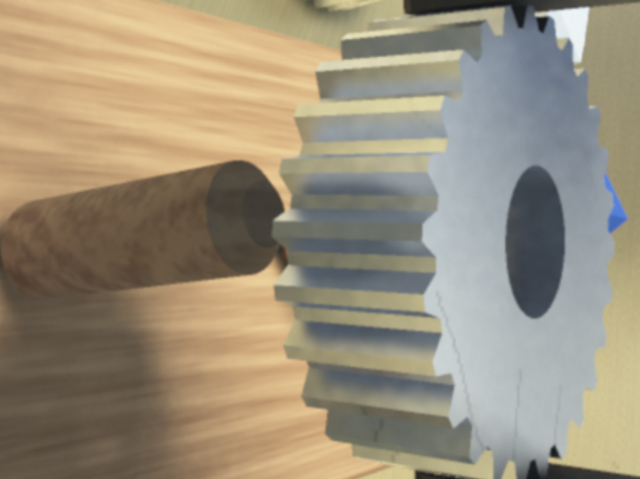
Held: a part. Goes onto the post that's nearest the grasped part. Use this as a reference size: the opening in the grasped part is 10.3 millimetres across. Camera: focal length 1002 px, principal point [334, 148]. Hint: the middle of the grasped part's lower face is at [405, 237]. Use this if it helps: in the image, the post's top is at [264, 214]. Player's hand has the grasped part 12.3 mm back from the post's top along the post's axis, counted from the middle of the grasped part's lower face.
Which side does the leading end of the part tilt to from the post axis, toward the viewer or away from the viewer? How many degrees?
0°
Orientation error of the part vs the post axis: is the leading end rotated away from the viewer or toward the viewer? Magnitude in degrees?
0°
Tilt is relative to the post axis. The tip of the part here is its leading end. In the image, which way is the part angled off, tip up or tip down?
Tip up
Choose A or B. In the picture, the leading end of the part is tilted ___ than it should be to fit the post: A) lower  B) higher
B
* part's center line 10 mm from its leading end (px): [533, 241]
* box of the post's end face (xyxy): [242, 180, 285, 247]
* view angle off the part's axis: 60°
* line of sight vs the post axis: 51°
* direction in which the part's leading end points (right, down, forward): [-0.83, 0.02, 0.56]
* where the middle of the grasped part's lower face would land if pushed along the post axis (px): [274, 254]
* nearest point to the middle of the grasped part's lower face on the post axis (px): [394, 193]
